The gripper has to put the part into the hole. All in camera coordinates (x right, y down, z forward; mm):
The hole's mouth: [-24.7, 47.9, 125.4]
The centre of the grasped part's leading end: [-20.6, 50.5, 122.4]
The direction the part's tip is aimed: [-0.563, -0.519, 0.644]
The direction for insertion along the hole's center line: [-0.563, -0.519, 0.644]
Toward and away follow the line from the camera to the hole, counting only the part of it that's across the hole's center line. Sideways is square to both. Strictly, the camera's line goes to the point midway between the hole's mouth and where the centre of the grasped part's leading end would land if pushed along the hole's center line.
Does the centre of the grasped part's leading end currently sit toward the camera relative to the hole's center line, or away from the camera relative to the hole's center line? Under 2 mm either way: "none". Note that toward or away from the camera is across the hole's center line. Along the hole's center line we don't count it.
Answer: none
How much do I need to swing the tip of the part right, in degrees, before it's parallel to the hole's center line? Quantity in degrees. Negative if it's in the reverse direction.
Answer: 0
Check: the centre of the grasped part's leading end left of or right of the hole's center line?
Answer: Right
